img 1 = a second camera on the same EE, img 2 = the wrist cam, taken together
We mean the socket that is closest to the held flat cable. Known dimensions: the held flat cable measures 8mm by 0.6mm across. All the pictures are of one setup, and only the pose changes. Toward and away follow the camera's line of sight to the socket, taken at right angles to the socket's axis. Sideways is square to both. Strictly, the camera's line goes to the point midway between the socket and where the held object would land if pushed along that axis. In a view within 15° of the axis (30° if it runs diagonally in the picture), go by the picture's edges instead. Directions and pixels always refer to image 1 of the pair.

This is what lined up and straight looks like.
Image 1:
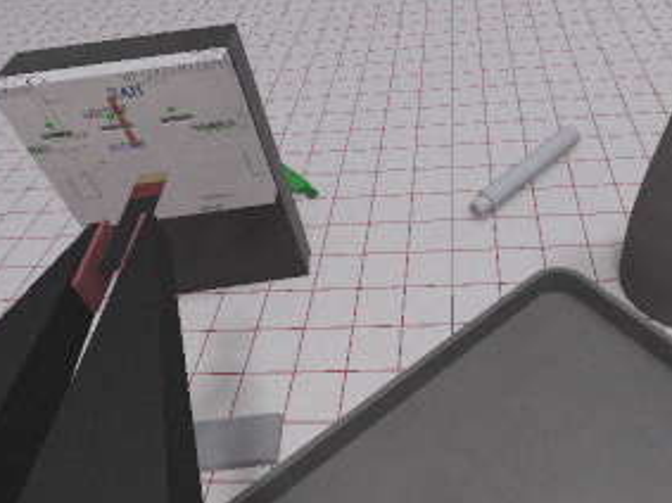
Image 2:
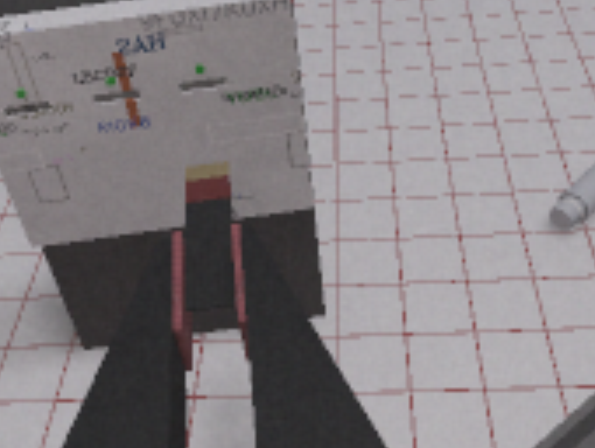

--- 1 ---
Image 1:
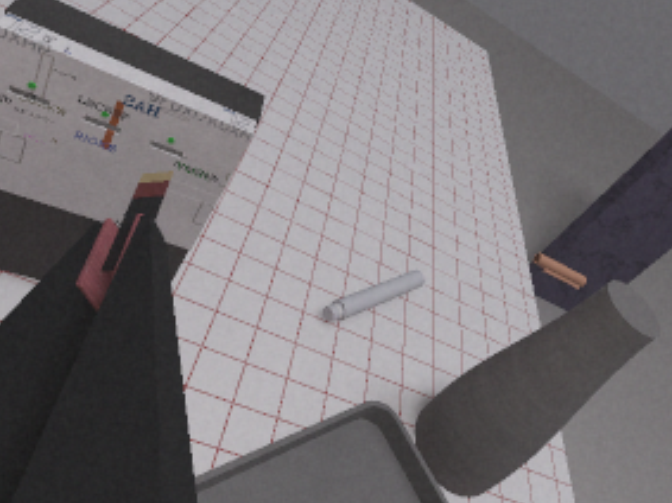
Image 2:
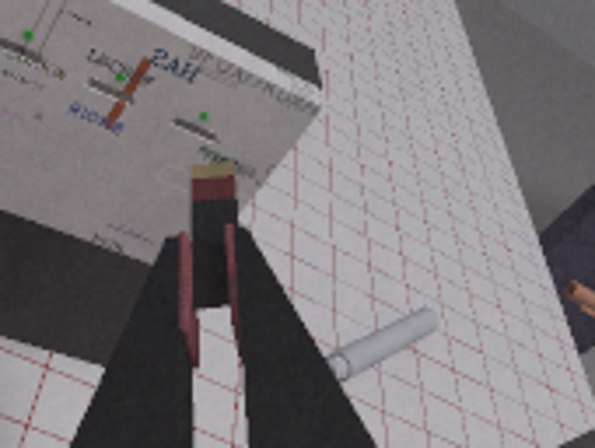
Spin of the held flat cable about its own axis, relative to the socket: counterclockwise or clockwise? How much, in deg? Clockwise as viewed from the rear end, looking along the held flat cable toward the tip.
36° counterclockwise
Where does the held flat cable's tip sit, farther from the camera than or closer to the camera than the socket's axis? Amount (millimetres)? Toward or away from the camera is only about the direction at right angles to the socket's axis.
6 mm closer
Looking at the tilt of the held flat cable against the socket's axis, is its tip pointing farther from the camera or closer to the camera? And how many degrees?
0°
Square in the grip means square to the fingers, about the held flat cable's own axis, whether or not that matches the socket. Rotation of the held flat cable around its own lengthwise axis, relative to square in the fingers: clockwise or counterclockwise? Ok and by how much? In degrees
3° clockwise
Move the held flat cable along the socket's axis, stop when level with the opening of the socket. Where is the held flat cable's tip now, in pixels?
(173, 134)
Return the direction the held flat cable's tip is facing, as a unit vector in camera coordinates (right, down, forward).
[-0.10, -0.66, 0.75]
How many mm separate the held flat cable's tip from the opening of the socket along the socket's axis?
18 mm
